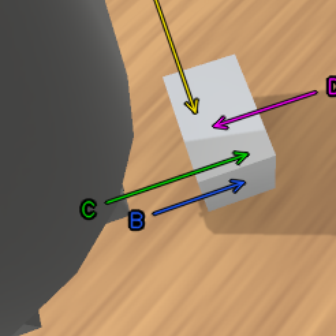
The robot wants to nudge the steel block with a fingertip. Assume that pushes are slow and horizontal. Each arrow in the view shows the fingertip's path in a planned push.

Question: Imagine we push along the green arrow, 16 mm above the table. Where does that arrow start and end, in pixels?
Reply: From [106, 202] to [246, 154]

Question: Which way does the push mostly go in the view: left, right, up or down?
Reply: right

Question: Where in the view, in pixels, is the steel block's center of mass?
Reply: [221, 135]

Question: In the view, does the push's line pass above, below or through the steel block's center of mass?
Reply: Below it

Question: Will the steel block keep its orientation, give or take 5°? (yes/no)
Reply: no
